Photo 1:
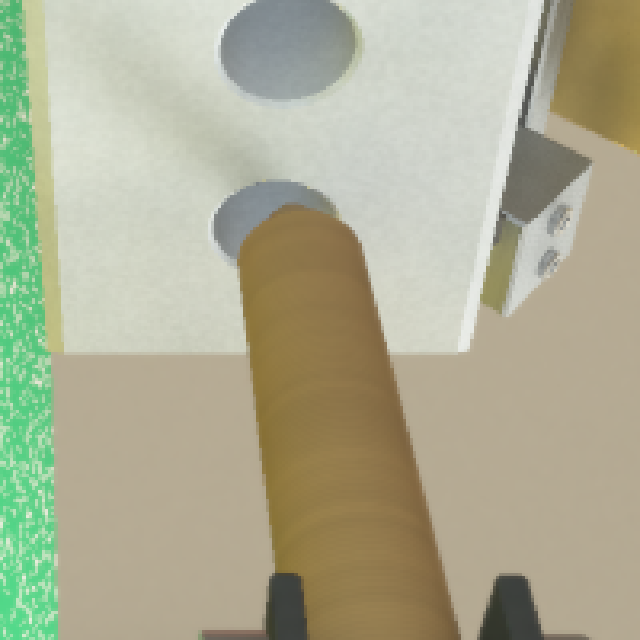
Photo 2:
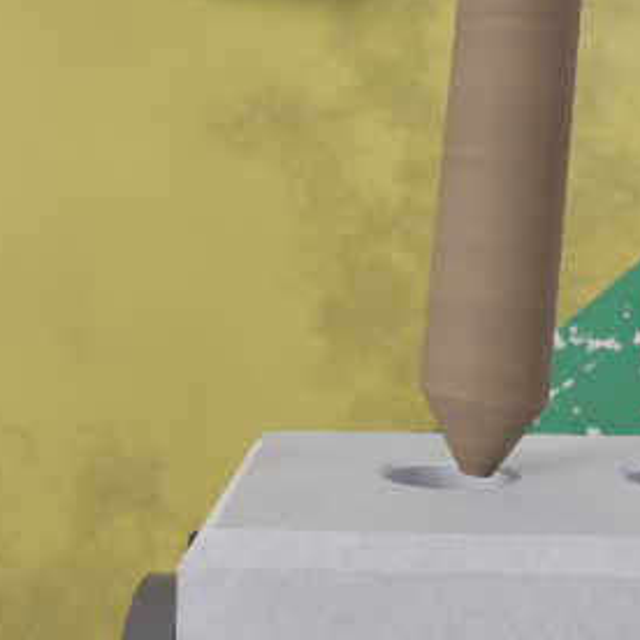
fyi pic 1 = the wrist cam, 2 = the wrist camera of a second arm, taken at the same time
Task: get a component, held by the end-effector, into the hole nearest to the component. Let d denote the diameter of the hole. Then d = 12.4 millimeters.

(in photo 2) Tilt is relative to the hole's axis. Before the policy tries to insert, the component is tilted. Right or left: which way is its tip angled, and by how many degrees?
Left, 6 degrees
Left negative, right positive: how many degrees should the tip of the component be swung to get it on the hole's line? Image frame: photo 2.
6°
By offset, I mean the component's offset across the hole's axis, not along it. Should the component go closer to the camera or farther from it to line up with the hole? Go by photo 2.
Farther
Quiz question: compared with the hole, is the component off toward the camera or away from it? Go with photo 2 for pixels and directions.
Toward it
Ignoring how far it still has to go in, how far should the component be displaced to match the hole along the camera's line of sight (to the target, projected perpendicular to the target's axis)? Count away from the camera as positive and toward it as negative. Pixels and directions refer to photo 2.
+1.3 mm
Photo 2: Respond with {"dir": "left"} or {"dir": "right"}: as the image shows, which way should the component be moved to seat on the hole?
{"dir": "left"}
